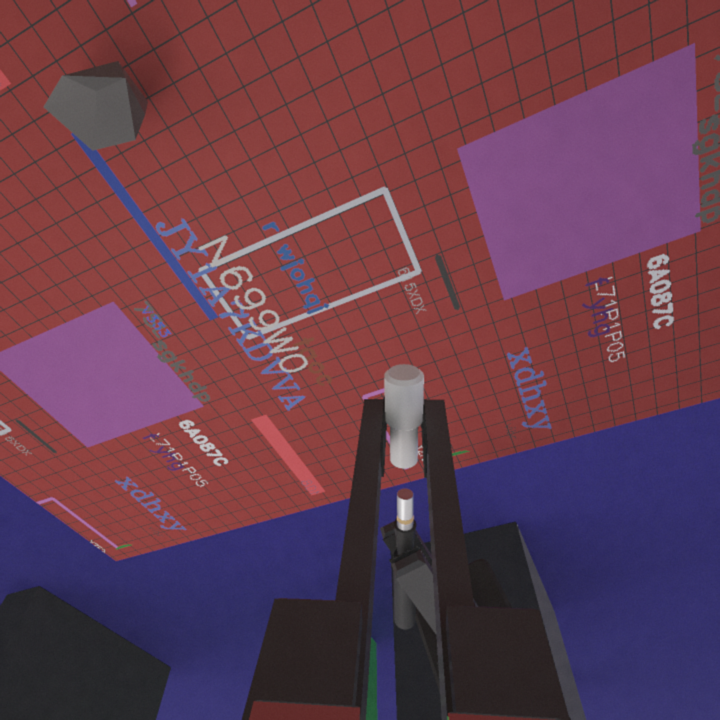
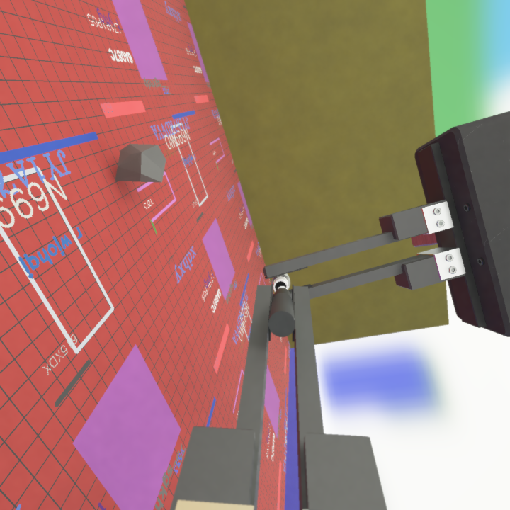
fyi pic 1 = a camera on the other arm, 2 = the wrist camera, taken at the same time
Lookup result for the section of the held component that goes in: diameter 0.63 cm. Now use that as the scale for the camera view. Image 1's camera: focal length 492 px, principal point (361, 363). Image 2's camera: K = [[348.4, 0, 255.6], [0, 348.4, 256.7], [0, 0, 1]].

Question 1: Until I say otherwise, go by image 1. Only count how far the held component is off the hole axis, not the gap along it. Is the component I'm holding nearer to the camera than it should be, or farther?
It's nearer than it should be.
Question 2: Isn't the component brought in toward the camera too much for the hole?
Yes
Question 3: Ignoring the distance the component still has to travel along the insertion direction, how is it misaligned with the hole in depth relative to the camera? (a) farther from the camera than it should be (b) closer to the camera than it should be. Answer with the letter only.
b
